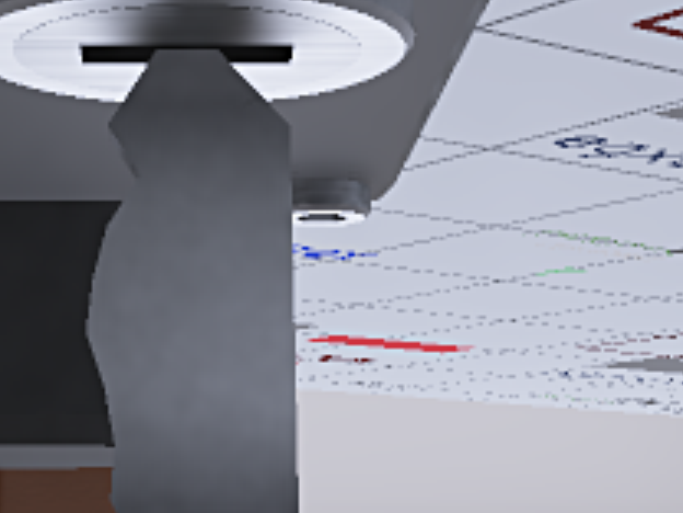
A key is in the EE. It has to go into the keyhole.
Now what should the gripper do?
It's lined up and straight, so slide it straight in.
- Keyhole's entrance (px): [186, 53]
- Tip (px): [187, 58]
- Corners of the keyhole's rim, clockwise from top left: [79, 43], [294, 43], [290, 62], [83, 62]
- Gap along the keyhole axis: 0.2 mm
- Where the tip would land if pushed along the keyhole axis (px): [187, 54]
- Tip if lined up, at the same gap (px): [186, 57]
